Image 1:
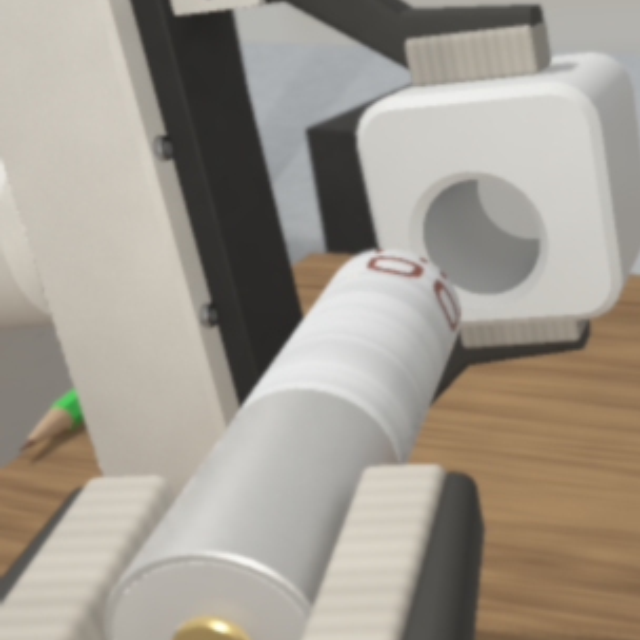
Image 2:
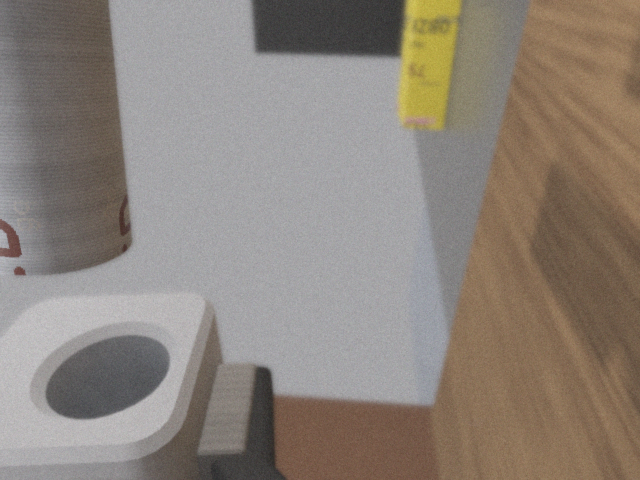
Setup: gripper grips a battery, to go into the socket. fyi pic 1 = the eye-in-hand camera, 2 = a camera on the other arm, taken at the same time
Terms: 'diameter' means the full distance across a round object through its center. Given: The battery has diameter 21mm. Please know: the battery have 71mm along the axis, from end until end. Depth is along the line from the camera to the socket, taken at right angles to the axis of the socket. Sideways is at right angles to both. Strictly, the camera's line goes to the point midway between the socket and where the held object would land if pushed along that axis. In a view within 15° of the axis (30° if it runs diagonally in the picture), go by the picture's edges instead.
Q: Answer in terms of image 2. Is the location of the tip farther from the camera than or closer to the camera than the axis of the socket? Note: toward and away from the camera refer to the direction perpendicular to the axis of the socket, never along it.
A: Closer

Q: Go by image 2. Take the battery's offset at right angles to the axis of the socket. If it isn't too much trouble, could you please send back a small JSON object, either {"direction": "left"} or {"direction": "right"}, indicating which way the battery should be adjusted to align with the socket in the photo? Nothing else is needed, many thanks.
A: {"direction": "right"}

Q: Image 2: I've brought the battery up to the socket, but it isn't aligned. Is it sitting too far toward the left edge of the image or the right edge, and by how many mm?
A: The left edge, 1.3 mm

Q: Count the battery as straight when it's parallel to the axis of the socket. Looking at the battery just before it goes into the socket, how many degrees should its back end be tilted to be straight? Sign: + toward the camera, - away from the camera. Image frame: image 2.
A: +3.6°

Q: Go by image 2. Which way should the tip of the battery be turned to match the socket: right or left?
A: Right

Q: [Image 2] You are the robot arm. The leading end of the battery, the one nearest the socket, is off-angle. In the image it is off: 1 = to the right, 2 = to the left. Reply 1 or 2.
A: 2
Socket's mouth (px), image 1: (477, 241)
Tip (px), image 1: (395, 309)
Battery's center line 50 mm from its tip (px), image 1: (286, 509)
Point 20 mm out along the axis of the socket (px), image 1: (440, 280)
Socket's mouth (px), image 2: (107, 364)
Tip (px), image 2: (59, 248)
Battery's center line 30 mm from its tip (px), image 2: (25, 33)
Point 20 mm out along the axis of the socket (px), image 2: (78, 275)
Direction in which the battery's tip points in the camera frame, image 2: [-0.04, 0.93, 0.37]
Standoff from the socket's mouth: 27.9 mm
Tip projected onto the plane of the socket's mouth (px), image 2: (105, 384)
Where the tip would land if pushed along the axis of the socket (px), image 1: (453, 251)

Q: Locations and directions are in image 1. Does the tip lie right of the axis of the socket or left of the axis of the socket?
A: Left

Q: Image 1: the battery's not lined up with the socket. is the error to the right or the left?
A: to the left
